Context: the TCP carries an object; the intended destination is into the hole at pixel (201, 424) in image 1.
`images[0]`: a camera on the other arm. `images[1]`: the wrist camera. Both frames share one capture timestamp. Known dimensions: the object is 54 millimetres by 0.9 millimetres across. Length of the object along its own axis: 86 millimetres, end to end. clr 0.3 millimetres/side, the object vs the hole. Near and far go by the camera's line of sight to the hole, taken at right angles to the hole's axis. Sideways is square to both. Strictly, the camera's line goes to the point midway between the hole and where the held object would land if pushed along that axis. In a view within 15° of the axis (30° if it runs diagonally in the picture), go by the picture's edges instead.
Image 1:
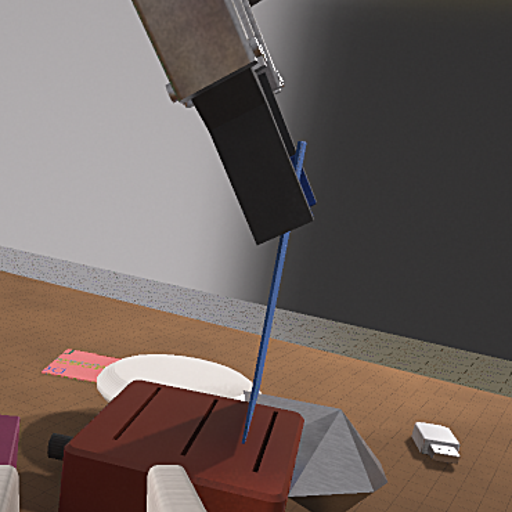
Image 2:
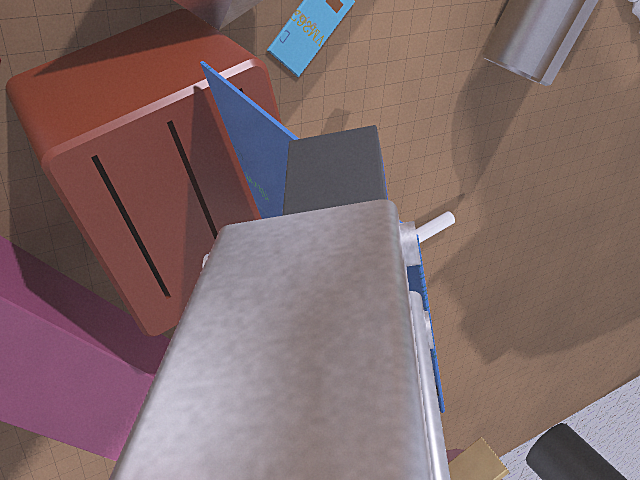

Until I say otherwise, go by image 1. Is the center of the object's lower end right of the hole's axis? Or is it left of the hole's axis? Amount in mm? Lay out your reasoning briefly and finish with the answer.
Tip at (251, 414), hole at (201, 424)
Gap along the axis ≈ 2.2 mm
Pushed straight in, it lands at (250, 420)
Its miss has a component of 47.4 px right
Scale that way ≈ 3.11 px/mm
Offset = 47.4 / 3.11 = 15.2 mm
Final answer: Right, 15.2 mm

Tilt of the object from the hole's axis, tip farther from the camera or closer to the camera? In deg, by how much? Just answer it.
0°

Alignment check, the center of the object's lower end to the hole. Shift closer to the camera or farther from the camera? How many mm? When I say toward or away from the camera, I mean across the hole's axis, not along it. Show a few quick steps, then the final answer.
Image 1: tip at (251, 414), hole at (201, 424)
Image 2: tip at (234, 147), hole at (201, 201)
Let g be the gap along the axis, d the offset away from image 1's camera, and s the offset to the right in image 1
s ≈ 15.3 mm
In image 1 it looks 5.9 mm out along the axis: 0.93 g + 0.36 d - 0.01 s = 5.9
In image 2 it looks -5.9 mm out along the axis: 0.6 g - 0.79 d + 0.11 s = -5.9
Solving: g = 2.2 mm, d = 11.2 mm
Final answer: Closer, 11.2 mm

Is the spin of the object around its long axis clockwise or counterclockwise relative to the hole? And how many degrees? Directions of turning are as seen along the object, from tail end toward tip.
Counterclockwise, 3°

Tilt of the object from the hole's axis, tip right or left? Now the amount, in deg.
0°
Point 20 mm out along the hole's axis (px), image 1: (211, 365)
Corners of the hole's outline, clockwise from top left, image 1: (214, 399), (218, 400), (185, 455), (180, 453)
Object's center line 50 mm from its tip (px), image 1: (279, 264)
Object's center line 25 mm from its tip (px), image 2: (276, 188)
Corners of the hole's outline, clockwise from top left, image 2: (167, 125), (173, 122), (229, 262), (225, 265)
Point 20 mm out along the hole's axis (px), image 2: (230, 236)
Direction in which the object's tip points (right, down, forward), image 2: [-0.52, -0.51, 0.68]
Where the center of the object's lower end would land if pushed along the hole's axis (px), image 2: (231, 144)
